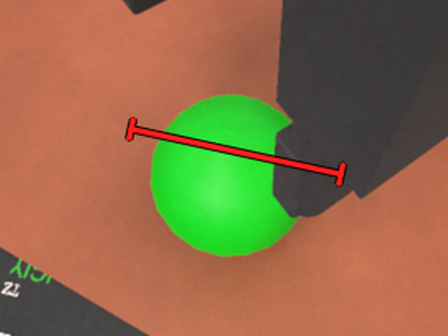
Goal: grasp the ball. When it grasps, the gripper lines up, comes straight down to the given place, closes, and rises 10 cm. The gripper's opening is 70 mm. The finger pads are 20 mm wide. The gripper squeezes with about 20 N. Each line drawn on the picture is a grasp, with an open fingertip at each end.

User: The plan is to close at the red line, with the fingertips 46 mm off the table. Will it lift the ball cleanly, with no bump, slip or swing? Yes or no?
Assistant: No
